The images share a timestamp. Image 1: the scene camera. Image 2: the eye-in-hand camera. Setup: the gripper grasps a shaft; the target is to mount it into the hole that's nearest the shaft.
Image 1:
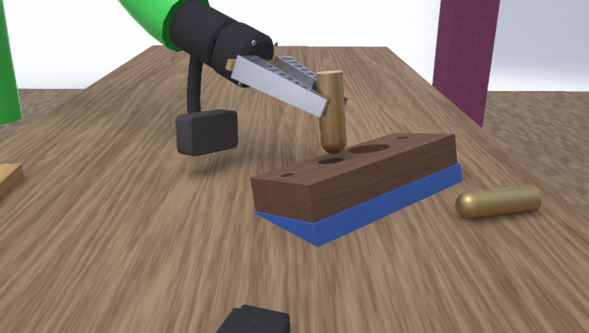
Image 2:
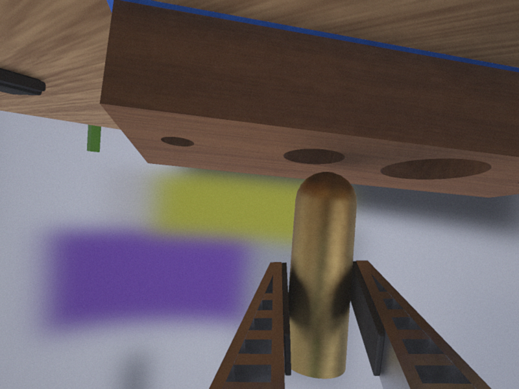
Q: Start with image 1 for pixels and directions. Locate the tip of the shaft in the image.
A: [334, 153]
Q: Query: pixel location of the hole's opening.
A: [330, 160]
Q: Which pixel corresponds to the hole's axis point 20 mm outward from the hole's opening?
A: [328, 139]
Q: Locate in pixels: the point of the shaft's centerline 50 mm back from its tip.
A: [330, 98]
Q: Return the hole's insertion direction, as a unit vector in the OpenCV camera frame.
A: [0.14, 0.97, 0.20]
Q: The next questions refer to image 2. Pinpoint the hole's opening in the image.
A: [313, 157]
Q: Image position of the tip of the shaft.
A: [327, 172]
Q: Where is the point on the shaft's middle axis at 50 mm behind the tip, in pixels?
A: [318, 302]
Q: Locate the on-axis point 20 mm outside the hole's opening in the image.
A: [311, 208]
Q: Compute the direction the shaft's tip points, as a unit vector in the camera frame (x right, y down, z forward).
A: [0.08, -1.00, 0.04]
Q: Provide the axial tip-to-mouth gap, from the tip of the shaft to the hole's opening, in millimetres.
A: 5.6 mm
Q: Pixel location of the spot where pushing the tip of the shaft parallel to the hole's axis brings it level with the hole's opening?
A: [328, 158]
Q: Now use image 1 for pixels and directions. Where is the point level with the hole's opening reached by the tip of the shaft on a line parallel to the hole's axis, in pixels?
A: [335, 159]
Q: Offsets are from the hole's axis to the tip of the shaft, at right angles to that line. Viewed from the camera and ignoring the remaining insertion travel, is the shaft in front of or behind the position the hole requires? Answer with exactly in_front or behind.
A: behind
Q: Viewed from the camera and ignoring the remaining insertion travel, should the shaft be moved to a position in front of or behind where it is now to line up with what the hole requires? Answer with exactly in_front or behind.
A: in_front
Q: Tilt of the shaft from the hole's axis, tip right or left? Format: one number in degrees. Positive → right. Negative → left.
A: -4
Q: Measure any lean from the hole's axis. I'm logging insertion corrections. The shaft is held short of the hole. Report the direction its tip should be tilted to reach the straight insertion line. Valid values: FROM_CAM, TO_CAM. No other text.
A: TO_CAM
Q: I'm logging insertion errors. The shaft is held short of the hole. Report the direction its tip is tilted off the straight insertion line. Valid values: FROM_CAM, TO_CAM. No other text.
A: FROM_CAM
